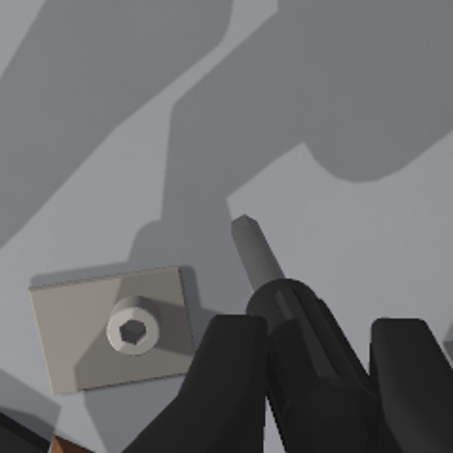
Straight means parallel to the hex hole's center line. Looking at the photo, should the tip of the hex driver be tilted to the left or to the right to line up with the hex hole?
To the right.

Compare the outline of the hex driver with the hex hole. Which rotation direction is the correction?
Counterclockwise

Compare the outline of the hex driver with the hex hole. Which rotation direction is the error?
Clockwise

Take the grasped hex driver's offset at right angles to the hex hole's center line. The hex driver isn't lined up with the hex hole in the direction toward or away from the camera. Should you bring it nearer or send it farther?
Farther

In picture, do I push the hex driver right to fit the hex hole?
No

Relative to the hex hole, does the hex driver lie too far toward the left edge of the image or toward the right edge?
It lies too far toward the right edge.

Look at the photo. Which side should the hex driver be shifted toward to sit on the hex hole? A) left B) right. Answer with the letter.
A
